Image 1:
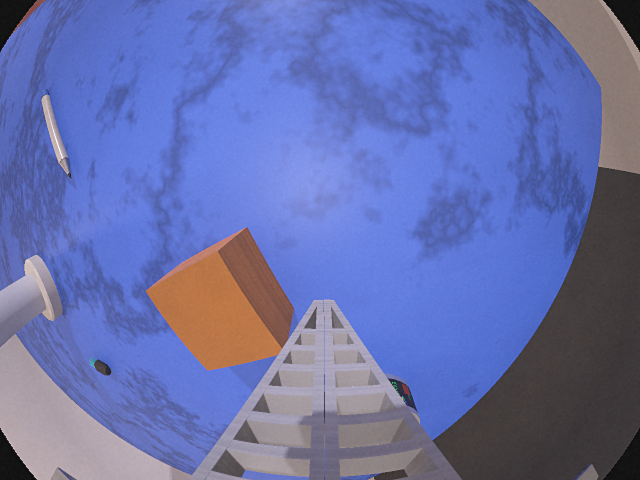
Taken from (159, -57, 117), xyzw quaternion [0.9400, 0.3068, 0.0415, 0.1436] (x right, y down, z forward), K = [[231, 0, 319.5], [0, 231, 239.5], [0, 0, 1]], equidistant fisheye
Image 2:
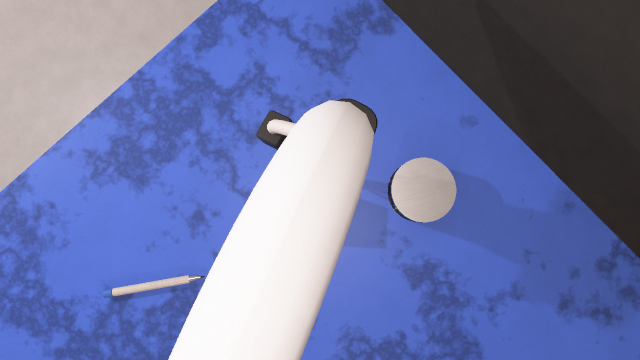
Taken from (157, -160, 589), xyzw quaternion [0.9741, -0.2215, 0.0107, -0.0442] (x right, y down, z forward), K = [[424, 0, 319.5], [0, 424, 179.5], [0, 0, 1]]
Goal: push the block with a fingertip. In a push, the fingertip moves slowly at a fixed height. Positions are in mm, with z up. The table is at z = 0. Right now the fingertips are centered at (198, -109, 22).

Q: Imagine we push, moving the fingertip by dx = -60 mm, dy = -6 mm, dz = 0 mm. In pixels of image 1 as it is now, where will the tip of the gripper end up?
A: (214, 249)

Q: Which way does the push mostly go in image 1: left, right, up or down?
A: left

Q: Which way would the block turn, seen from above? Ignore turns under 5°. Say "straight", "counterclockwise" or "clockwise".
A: counterclockwise
